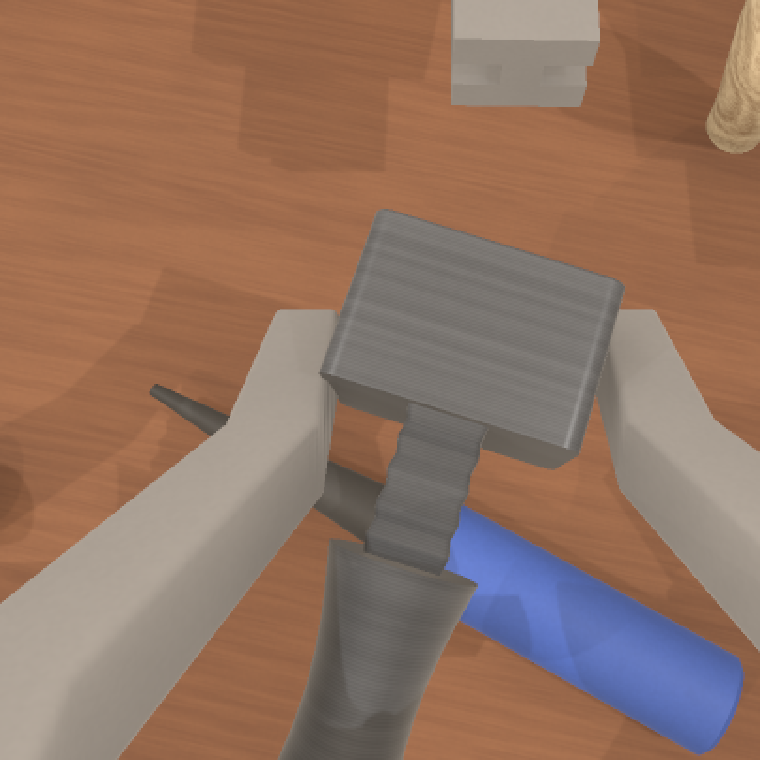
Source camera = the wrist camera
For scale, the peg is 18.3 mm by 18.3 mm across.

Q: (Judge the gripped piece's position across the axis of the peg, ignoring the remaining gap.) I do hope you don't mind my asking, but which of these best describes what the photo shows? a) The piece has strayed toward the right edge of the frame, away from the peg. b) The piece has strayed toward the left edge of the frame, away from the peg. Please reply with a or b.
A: b
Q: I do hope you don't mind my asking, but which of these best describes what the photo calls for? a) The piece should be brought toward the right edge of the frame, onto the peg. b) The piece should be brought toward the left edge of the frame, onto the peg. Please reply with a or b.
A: a
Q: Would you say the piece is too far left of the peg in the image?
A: Yes
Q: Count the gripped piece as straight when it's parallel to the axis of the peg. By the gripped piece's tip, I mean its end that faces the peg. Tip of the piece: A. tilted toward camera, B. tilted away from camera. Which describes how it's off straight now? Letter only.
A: A
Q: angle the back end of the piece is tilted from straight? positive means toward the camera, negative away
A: -2°
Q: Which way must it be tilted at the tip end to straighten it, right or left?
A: left
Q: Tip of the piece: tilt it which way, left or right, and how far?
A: 18° to the left
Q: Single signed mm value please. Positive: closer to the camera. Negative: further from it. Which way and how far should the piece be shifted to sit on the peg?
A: -1.0
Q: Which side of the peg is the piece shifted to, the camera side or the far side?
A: The camera side, 1.0 mm.
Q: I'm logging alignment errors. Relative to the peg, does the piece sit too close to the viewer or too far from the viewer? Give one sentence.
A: It sits too close to the viewer.
